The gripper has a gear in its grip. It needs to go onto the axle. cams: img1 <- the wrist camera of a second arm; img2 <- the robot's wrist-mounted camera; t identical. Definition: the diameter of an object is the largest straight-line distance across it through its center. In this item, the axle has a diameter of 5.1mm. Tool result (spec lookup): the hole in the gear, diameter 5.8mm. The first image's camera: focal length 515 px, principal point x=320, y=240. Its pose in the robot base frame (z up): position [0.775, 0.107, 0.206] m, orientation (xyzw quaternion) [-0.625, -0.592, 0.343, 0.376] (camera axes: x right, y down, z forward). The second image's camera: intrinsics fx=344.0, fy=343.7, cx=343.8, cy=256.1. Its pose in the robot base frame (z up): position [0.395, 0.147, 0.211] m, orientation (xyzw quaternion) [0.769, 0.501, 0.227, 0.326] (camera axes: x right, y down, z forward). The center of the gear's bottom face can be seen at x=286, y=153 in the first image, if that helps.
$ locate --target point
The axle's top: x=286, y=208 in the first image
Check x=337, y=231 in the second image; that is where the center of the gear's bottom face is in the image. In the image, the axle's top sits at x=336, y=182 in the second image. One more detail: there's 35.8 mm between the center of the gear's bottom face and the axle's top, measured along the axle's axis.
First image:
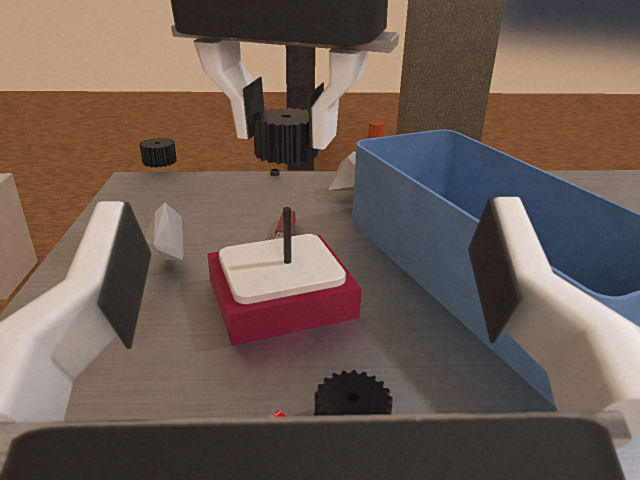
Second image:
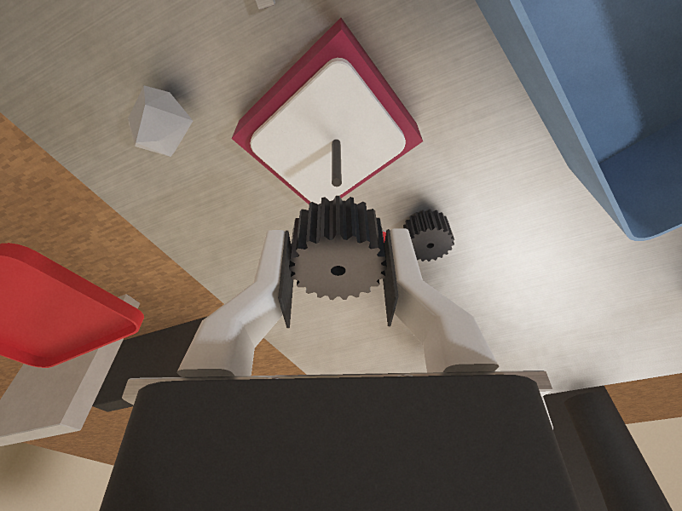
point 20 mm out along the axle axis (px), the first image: x=286, y=178
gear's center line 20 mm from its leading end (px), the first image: x=286, y=119
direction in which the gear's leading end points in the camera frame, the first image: [-0.02, 0.88, 0.48]
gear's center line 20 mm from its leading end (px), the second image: x=338, y=266
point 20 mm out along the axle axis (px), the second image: x=337, y=208
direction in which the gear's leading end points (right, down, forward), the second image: [-0.02, -0.73, 0.69]
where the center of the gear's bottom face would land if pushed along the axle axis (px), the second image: x=337, y=182
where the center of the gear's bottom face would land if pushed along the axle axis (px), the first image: x=287, y=208
